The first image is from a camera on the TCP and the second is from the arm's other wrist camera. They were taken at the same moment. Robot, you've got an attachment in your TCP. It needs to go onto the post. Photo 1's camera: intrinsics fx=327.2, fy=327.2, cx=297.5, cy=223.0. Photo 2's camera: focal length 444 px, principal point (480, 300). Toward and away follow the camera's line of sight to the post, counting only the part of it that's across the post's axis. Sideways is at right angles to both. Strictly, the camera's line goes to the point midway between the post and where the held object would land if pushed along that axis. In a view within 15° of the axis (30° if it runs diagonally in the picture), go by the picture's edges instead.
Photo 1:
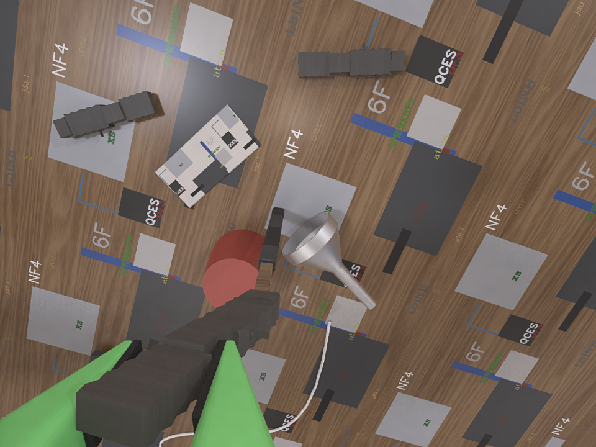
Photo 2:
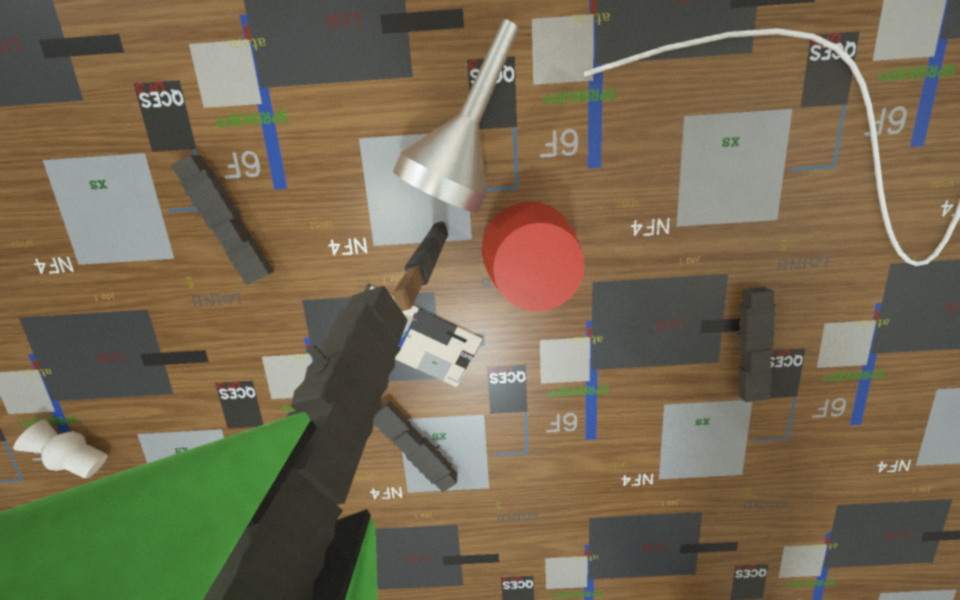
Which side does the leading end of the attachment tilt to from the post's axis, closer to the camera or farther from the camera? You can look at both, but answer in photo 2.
closer
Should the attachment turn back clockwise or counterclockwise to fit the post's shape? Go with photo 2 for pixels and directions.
clockwise
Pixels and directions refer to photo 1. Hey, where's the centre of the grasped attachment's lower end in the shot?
(264, 303)
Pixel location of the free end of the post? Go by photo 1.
(260, 297)
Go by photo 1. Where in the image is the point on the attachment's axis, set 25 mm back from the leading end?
(234, 325)
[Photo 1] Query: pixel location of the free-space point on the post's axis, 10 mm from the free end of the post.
(257, 310)
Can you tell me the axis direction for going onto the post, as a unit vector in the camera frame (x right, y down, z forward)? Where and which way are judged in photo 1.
[0.00, -0.30, 0.95]
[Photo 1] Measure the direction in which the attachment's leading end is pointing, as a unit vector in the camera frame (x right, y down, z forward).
[0.29, -0.05, 0.96]
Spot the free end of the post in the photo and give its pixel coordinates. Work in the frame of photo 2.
(401, 301)
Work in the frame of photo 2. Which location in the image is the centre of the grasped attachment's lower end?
(380, 307)
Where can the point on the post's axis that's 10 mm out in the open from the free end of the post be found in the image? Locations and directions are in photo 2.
(395, 312)
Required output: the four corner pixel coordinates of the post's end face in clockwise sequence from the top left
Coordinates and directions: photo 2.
(393, 294), (403, 291), (409, 308), (399, 311)
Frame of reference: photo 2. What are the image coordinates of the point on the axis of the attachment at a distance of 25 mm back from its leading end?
(349, 377)
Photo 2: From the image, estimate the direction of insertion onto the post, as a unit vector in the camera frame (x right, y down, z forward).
[0.00, -0.30, 0.95]
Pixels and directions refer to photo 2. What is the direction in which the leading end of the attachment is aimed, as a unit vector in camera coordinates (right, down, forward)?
[0.11, -0.62, 0.78]
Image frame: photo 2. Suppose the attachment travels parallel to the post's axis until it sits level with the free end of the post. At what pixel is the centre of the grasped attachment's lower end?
(387, 296)
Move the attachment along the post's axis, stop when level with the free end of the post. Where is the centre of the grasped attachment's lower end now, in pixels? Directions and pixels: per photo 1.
(266, 291)
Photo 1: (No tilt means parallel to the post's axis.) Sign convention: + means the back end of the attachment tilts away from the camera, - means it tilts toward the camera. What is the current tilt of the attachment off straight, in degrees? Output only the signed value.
-11
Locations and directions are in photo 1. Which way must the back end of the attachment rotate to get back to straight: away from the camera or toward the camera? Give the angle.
Away from the camera, 11°
